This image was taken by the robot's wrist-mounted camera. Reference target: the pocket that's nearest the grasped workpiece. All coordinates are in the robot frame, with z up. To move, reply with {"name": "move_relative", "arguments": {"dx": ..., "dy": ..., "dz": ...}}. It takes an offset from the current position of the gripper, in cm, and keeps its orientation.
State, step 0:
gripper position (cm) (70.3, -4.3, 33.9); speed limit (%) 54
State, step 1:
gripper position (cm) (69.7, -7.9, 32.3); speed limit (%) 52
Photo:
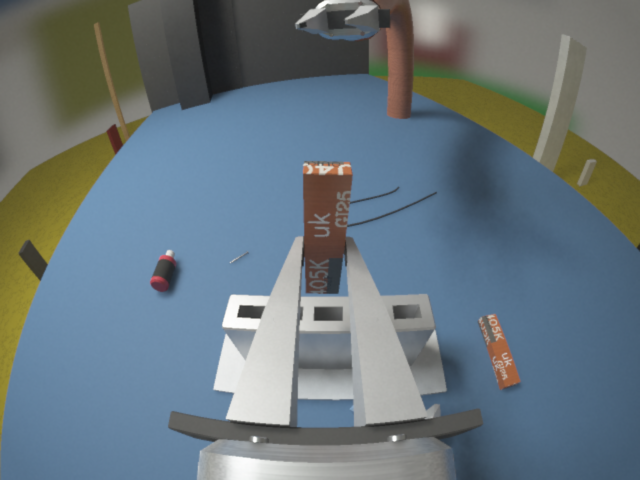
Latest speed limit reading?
52%
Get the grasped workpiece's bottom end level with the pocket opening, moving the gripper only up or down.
{"name": "move_relative", "arguments": {"dx": 0.0, "dy": 0.0, "dz": -3.2}}
